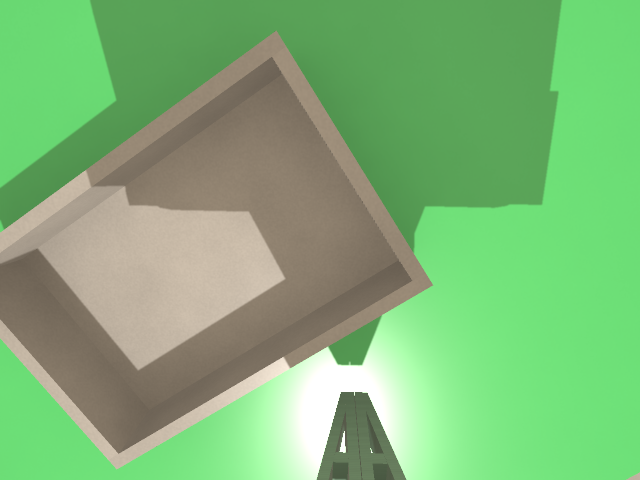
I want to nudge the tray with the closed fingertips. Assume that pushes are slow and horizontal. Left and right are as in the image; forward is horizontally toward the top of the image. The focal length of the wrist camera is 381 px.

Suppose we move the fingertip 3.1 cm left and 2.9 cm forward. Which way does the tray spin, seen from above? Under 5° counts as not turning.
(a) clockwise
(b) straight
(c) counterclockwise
b

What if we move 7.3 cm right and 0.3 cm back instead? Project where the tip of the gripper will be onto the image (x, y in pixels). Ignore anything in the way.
(585, 411)
